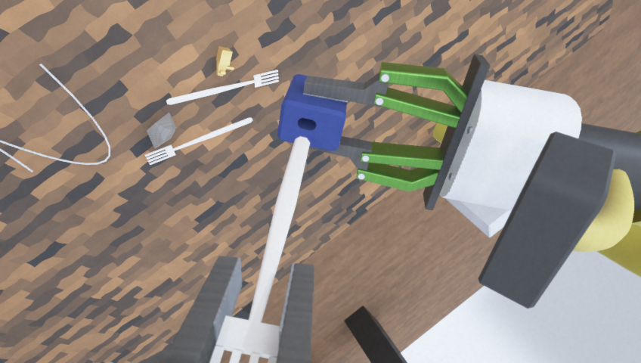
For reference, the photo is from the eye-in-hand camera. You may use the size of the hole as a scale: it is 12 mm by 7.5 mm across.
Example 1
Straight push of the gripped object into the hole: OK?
Yes. It's lined up and straight, so push it straight in.
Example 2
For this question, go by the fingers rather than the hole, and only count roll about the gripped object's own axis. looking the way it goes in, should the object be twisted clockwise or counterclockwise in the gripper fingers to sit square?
counterclockwise
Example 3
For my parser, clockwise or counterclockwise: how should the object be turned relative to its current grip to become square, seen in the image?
counterclockwise
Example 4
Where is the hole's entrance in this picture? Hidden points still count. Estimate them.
[306, 124]
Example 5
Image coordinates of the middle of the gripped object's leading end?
[303, 139]
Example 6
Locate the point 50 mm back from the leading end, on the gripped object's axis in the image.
[290, 188]
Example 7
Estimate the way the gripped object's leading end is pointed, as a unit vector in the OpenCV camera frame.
[0.09, -0.56, 0.82]
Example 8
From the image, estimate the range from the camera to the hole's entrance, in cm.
24.2 cm
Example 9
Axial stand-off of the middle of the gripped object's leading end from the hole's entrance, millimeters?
19 mm
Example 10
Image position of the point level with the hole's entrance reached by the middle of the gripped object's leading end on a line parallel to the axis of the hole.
[306, 124]
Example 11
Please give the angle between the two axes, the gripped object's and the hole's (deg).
0.4°
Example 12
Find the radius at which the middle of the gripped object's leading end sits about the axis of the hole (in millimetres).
0 mm
